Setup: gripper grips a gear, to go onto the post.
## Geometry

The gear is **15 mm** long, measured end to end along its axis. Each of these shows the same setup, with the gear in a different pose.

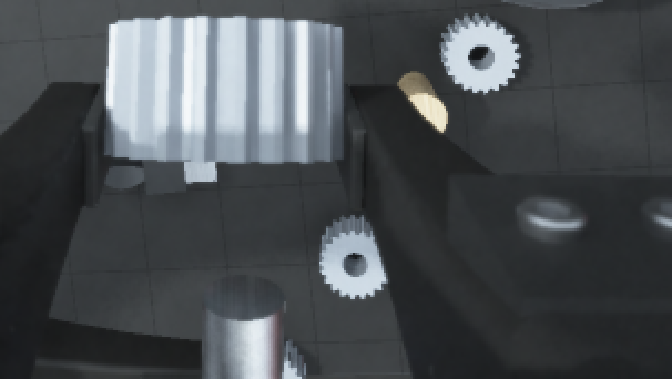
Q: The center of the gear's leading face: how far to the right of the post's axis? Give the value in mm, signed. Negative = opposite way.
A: -2.5
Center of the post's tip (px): (243, 297)

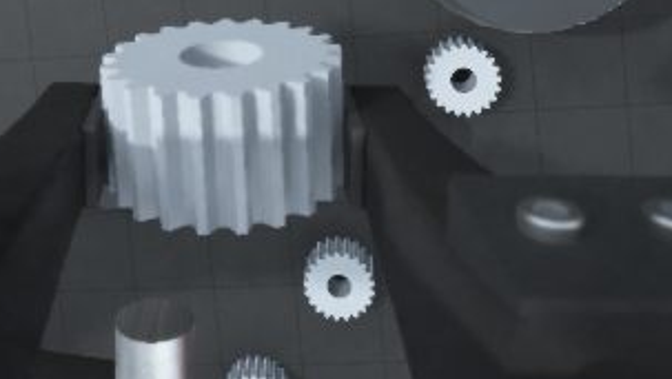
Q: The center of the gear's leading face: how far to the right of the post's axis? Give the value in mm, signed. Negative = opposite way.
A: 8.9
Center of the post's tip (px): (154, 319)
